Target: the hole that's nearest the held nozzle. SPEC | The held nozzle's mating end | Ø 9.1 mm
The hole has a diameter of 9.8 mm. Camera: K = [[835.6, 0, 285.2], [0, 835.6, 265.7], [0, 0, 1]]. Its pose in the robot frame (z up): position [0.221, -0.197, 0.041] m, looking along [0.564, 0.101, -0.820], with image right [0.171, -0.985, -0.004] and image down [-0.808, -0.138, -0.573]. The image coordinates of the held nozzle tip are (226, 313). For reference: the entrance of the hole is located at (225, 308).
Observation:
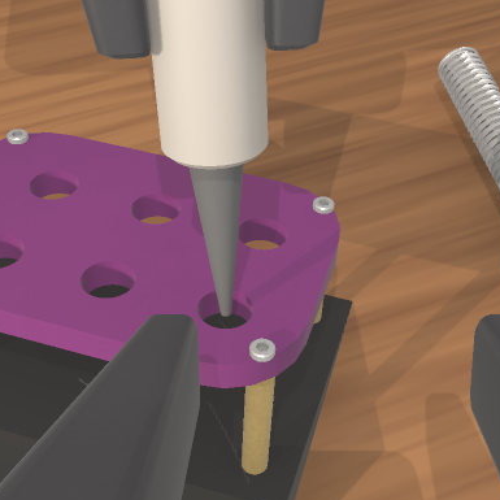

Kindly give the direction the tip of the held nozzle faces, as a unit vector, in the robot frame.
[-0.37, -0.08, -0.93]

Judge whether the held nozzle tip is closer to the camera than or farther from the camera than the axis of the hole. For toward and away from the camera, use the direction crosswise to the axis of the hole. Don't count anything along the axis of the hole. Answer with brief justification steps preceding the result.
Tip at (226, 313), hole at (225, 308)
Gap along the axis ≈ 0.3 mm
Pushed straight in, it lands at (226, 314)
Its miss has a component of 5.9 px closer to the camera
Scale that way ≈ 4.03 px/mm
Offset = 5.9 / 4.03 = 1.5 mm
Answer: Closer

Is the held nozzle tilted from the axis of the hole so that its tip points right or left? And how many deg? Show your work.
Tip at (226, 313)
50 mm back along its center line: (207, 26)
If it were straight, that would be at (233, 48)
The difference has a component of 27.1 px left
At about 7.3 px/mm, that's 27.1 / 7.3 = 3.7 mm
Its tail end leans asin(3.7 / 50) = 4° that way, so its tip points right
Answer: 4 deg right

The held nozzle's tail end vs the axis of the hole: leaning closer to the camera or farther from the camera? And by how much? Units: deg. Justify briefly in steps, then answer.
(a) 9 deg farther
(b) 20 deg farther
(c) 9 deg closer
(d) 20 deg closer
Tip at (226, 313)
50 mm back along its center line: (207, 26)
If it were straight, that would be at (233, 48)
The difference has a component of 25.0 px farther from the camera
At about 3.33 px/mm, that's 25.0 / 3.33 = 7.5 mm
Its tail end leans asin(7.5 / 50) = 9° that way, so its tip points closer to the camera
Answer: a

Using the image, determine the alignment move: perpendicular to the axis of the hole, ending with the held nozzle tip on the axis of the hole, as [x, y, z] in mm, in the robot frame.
[1.4, 0.4, -0.3]

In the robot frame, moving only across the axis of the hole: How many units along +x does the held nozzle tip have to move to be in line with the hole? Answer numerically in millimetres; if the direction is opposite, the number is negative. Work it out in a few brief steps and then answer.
Move right ≈ -0.2 mm, along [0.19, -0.98, -0.08]
Move farther from the camera ≈ 1.5 mm, along [0.95, 0.20, -0.23]
x: -0.2 × 0.19 + 1.5 × 0.95 = 1.4 mm
Answer: 1.4
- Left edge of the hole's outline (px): (197, 308)
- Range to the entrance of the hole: 14.7 cm
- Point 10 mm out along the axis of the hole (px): (226, 265)
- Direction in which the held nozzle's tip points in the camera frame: [0.02, 0.84, 0.54]
